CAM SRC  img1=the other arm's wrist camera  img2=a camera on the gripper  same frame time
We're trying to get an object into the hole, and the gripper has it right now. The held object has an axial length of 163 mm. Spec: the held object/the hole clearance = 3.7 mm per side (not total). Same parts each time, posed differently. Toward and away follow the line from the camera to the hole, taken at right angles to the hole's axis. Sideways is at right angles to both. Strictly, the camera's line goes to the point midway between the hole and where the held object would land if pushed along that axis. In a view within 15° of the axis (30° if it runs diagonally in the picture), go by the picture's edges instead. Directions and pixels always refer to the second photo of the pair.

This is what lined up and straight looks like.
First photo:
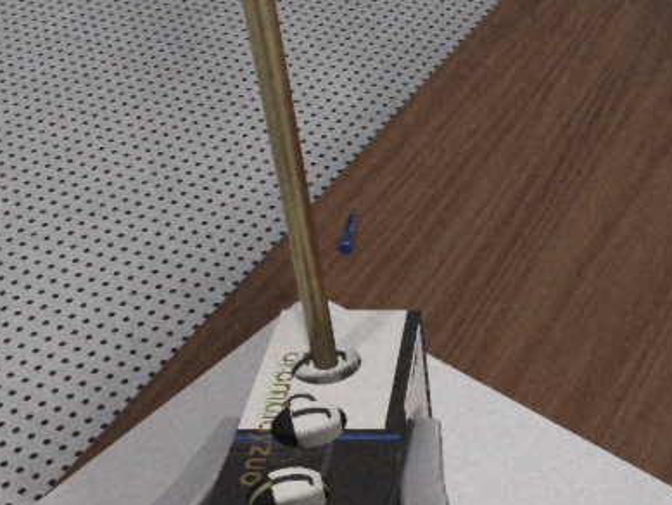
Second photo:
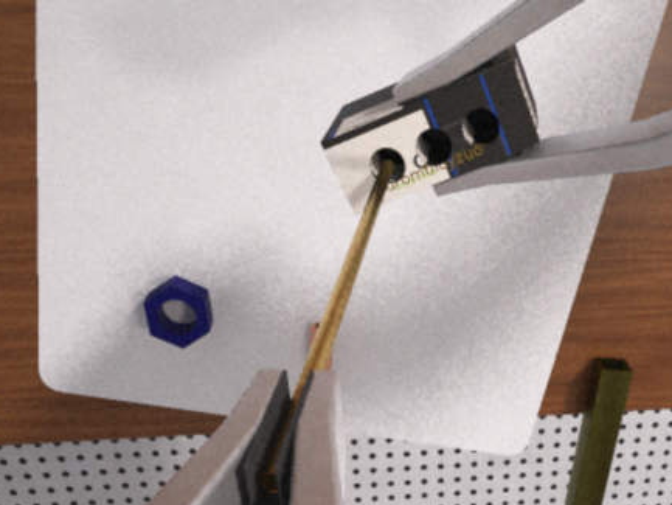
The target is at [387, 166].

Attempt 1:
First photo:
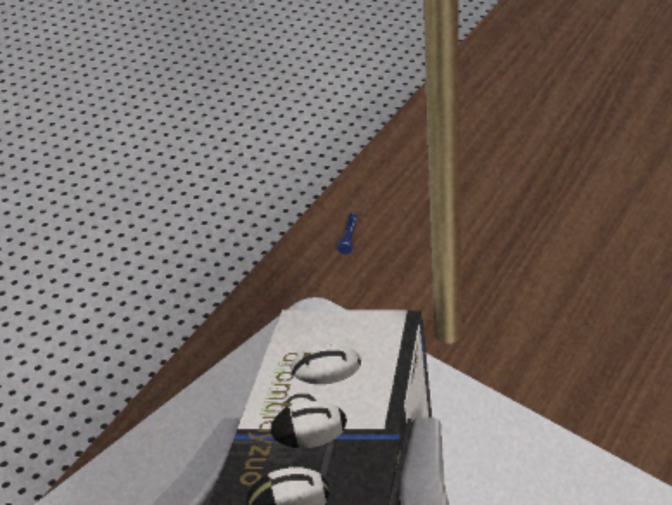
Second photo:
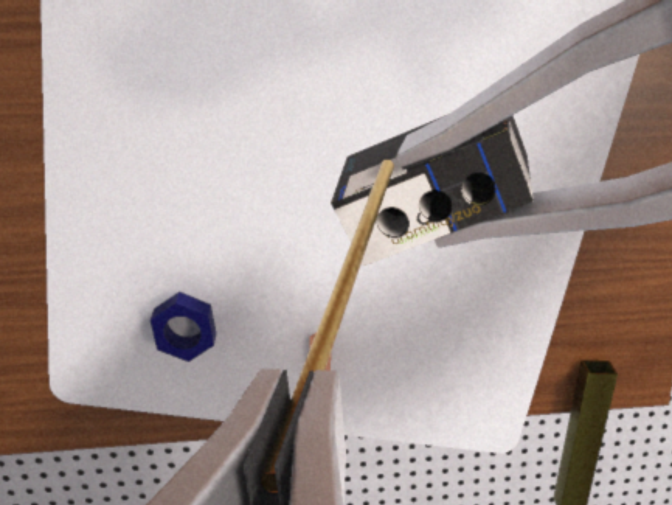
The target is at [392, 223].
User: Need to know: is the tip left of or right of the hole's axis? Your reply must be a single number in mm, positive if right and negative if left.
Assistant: -6

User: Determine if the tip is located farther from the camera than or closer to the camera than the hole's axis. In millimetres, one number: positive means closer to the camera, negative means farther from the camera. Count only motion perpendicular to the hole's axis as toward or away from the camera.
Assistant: 22

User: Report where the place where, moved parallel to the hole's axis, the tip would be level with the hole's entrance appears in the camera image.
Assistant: [390, 154]

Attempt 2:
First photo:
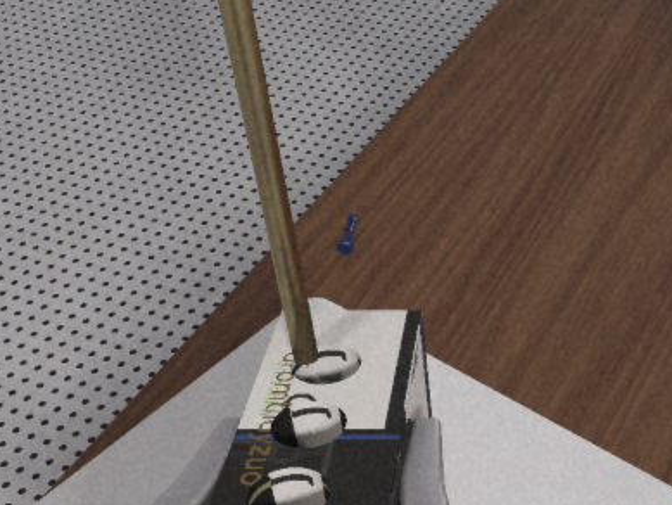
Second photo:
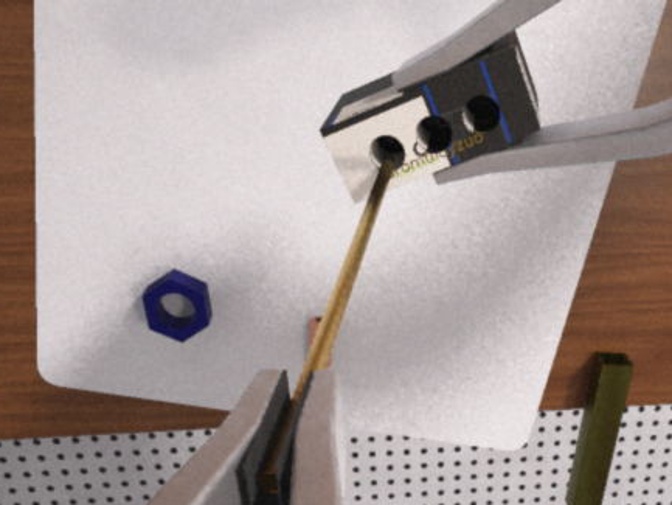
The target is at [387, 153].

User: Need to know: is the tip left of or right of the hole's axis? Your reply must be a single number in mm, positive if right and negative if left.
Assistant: 1

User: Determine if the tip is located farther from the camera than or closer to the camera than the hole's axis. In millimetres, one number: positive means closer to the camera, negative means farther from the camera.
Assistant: -3

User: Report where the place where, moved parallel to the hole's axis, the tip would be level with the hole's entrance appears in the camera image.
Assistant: [387, 166]

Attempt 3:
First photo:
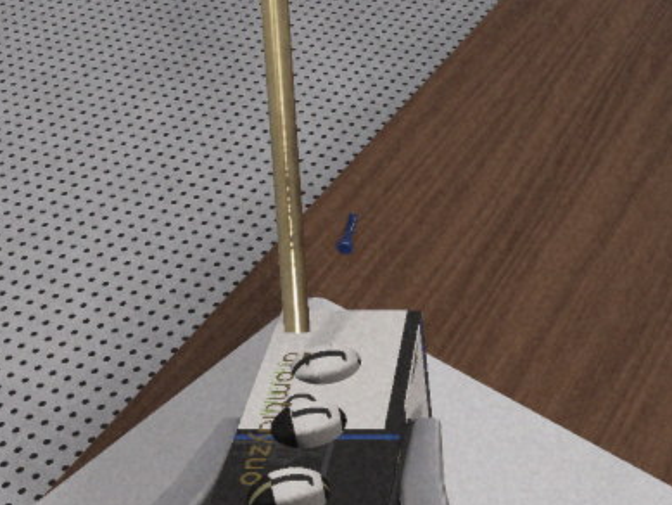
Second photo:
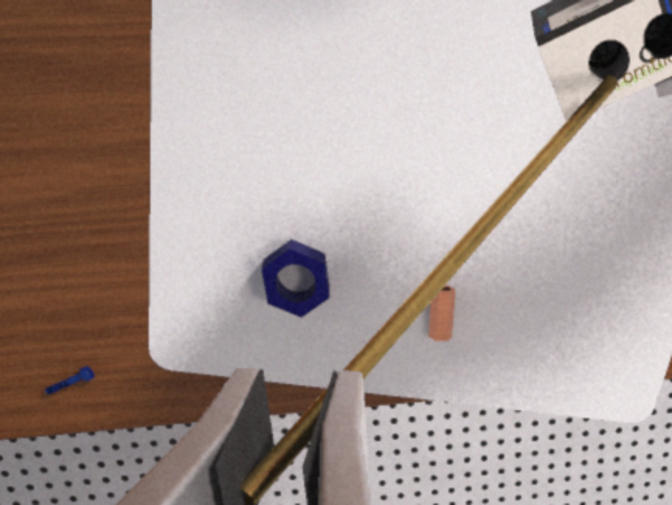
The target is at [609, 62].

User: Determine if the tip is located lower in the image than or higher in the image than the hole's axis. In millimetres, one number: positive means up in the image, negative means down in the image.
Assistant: -4

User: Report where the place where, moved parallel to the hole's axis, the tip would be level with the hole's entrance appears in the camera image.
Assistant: [608, 79]
